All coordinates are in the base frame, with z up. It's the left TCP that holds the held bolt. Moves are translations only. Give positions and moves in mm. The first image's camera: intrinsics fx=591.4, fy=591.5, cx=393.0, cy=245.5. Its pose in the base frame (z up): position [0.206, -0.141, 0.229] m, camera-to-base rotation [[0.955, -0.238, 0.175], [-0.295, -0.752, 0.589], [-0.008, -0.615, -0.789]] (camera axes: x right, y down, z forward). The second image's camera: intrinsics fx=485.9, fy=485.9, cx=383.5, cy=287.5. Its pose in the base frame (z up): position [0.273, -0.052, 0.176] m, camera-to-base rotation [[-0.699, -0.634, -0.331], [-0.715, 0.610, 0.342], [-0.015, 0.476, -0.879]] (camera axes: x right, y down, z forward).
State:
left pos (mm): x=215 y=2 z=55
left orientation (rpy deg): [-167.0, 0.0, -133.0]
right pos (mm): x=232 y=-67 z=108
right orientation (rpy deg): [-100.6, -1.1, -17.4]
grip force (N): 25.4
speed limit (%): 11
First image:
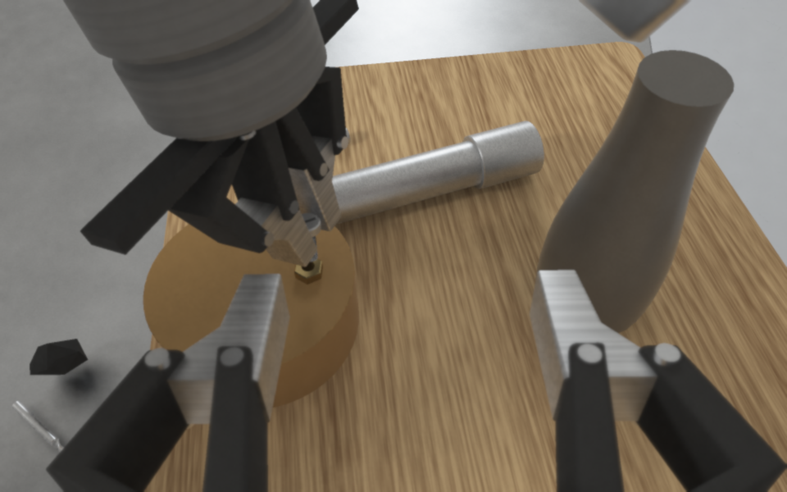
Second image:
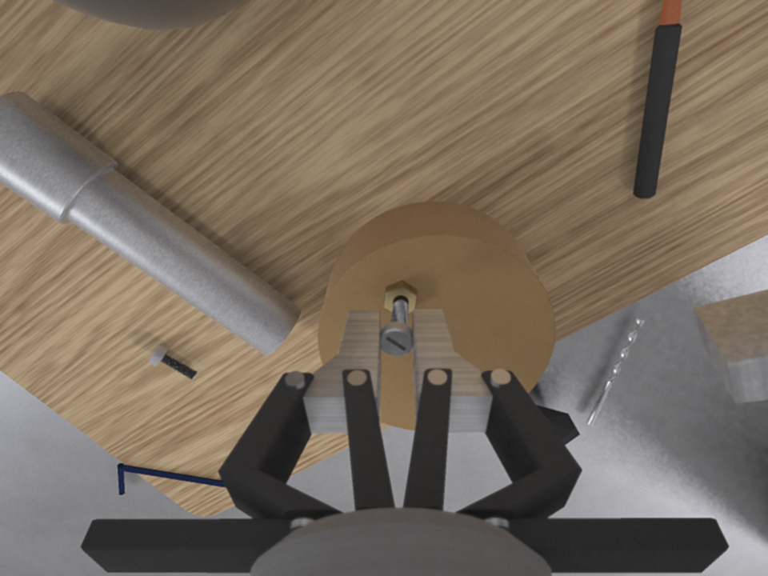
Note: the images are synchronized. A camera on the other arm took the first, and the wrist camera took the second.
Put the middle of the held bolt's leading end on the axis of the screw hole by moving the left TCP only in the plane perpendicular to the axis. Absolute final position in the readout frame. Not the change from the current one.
x=213 y=4 z=55
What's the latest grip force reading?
25.4 N
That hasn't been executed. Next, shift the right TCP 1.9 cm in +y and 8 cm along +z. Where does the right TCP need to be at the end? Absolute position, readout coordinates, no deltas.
x=232 y=-48 z=188
